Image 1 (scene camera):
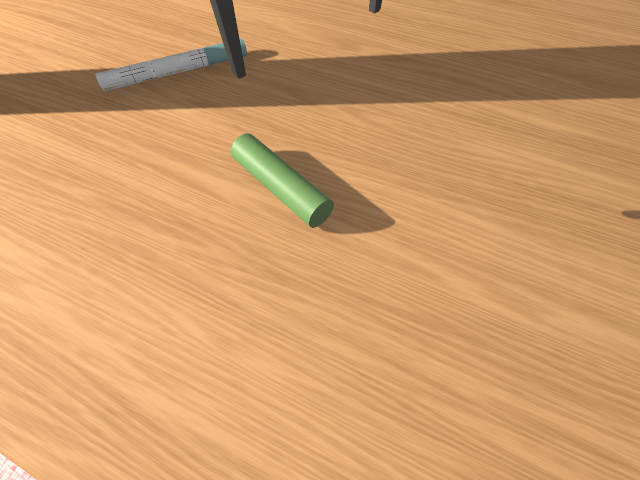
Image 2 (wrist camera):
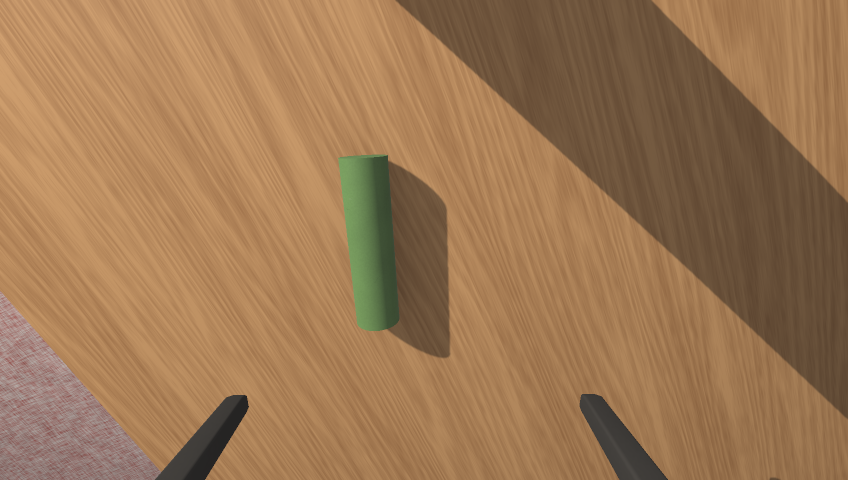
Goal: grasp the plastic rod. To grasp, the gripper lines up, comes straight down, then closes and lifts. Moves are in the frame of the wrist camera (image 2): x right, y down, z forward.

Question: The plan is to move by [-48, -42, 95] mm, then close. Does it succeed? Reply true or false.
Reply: true

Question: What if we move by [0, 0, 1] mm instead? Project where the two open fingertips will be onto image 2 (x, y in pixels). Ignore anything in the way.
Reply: [250, 399] and [577, 398]

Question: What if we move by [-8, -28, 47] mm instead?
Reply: [289, 276] and [507, 276]

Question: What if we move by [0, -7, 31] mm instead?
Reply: [292, 339] and [540, 338]
